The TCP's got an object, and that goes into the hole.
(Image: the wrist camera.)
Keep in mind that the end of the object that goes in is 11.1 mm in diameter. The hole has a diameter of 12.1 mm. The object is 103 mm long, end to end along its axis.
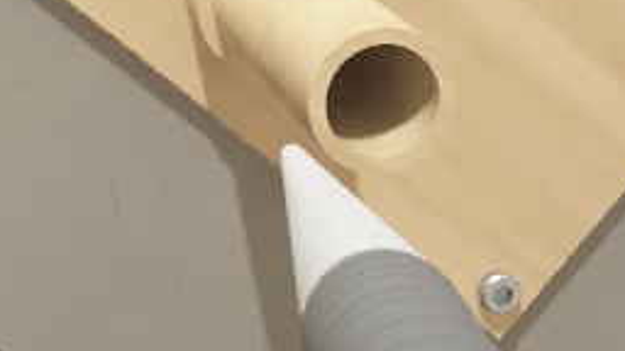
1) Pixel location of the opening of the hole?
[382, 101]
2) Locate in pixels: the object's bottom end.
[292, 155]
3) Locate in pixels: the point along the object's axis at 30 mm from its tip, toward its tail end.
[361, 287]
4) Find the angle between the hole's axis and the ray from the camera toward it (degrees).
28.5°
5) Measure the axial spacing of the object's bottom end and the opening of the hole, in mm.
11.4 mm
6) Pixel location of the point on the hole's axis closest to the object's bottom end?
[427, 141]
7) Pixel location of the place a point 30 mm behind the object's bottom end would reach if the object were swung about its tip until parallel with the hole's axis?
[418, 307]
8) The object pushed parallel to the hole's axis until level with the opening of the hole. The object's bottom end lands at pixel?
[256, 113]
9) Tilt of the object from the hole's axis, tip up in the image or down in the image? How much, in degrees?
Down, 3.1°
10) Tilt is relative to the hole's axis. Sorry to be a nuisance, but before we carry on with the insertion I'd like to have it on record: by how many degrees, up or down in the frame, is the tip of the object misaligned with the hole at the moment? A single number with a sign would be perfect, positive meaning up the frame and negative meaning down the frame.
-3.1°
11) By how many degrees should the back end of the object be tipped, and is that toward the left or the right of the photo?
8.2°, toward the right.
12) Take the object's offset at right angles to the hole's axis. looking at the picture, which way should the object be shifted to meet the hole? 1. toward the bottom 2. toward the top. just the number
2
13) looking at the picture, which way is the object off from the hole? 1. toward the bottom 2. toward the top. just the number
1
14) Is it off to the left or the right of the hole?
left
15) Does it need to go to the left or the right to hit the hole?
right
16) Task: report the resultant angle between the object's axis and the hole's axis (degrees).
8.8°
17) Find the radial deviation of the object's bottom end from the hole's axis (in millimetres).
13.2 mm
